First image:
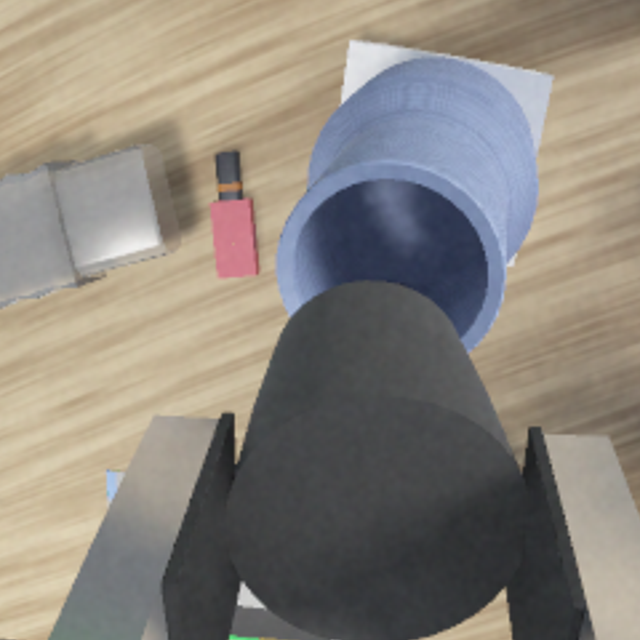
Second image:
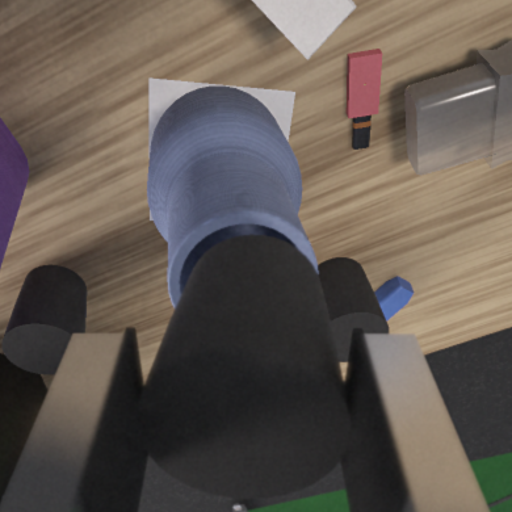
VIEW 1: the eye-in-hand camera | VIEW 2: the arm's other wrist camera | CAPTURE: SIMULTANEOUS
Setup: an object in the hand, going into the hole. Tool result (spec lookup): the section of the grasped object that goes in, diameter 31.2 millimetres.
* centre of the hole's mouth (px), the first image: [389, 275]
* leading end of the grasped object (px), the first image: [368, 371]
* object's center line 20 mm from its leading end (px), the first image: [373, 441]
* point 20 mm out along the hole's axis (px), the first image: [371, 322]
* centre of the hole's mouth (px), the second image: [244, 284]
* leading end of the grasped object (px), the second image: [254, 296]
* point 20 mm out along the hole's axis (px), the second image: [253, 330]
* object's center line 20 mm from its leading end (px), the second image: [249, 354]
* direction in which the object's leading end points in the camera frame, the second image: [0.06, -0.63, 0.78]
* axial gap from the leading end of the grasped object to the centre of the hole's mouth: 19 mm
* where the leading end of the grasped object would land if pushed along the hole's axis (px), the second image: [245, 254]
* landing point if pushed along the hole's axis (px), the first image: [385, 321]

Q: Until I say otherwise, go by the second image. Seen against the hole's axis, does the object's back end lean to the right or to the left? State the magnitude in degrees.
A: 10° left

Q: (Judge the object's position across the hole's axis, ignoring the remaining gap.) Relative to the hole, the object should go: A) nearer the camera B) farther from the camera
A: B

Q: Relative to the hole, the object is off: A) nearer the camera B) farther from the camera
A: A

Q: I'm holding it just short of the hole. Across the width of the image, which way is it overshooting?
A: To the right.

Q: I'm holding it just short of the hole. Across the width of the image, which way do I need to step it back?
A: To the left.

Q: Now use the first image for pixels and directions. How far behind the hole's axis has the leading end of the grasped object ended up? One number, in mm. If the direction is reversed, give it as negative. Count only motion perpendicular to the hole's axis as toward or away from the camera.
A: 8

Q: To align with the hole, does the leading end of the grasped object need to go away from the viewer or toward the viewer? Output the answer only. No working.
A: toward
